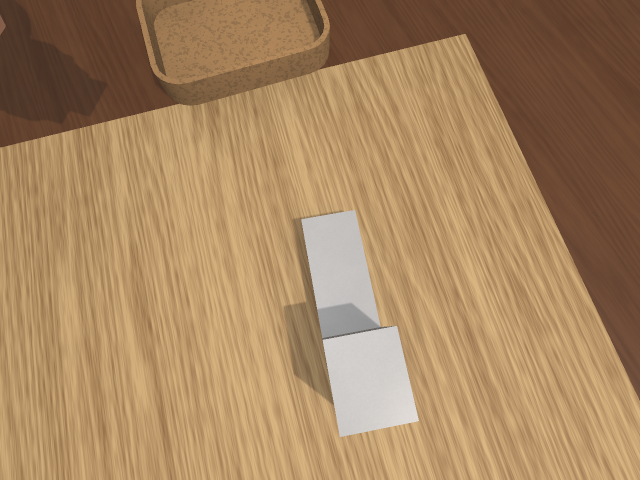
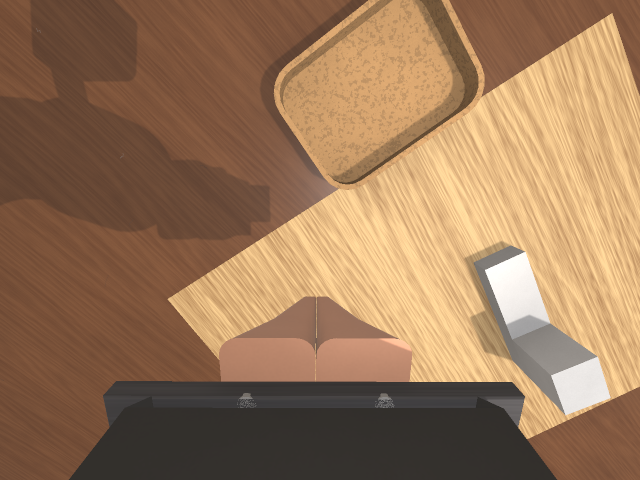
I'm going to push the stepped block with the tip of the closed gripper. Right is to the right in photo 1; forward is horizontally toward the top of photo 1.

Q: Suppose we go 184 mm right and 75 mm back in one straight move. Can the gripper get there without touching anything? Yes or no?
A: Yes
